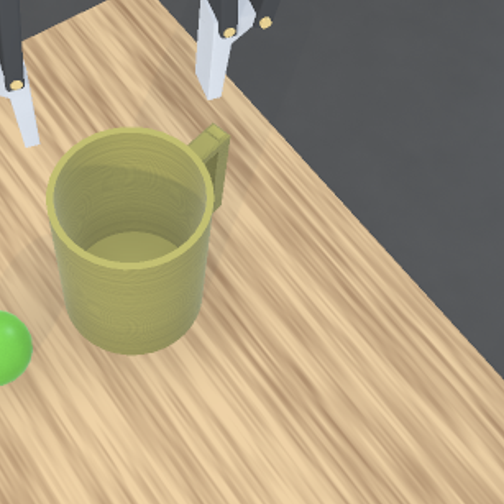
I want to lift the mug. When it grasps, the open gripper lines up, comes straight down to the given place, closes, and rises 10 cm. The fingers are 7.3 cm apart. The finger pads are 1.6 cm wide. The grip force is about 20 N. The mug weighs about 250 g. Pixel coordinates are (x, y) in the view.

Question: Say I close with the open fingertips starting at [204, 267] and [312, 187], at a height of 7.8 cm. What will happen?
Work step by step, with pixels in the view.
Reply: Way in: a finger hits the mug at [200, 236].
Answer: A finger hits the mug on the way in.
